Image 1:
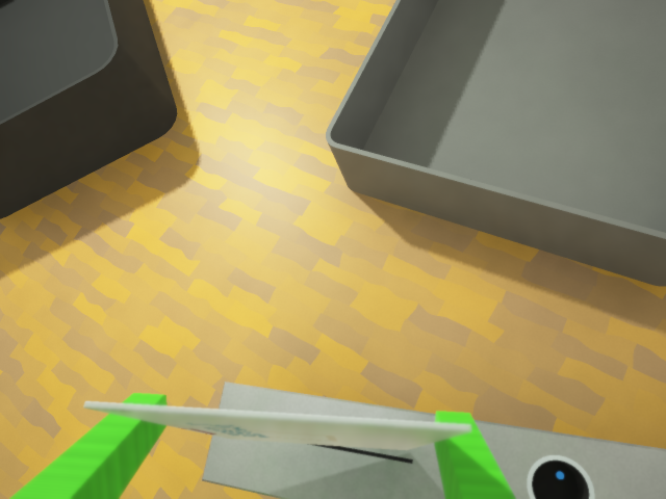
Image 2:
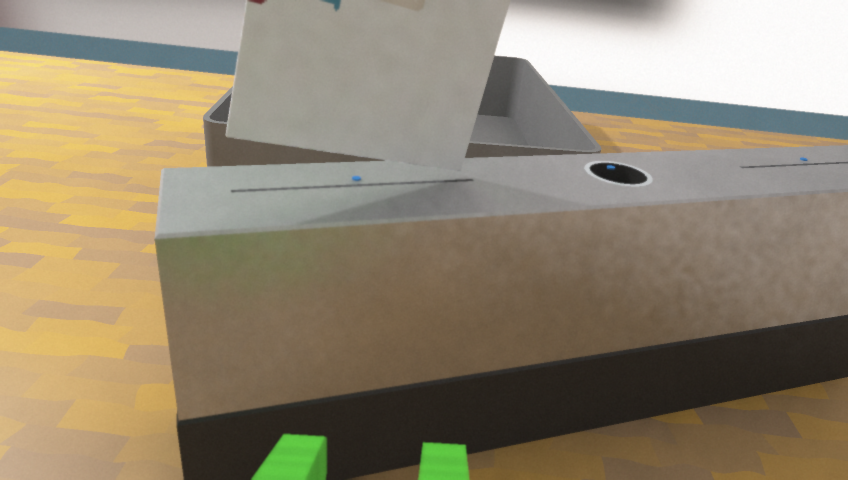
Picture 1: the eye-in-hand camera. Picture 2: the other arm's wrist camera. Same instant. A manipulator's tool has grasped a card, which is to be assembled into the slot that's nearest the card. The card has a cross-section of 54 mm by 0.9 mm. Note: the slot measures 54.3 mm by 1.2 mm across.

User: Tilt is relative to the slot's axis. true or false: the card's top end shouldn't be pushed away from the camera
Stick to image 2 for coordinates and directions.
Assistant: true
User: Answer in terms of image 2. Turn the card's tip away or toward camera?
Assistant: away
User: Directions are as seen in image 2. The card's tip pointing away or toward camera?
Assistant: toward
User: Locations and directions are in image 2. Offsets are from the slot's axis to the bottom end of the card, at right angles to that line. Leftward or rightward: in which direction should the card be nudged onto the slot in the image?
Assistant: Rightward
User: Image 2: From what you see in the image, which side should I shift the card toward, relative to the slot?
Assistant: The right
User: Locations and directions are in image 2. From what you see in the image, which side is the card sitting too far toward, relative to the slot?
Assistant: The left
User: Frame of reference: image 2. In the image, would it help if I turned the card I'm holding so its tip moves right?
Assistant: Yes
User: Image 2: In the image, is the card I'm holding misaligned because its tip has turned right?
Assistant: No
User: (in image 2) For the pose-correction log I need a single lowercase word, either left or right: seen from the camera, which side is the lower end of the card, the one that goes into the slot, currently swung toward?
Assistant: left
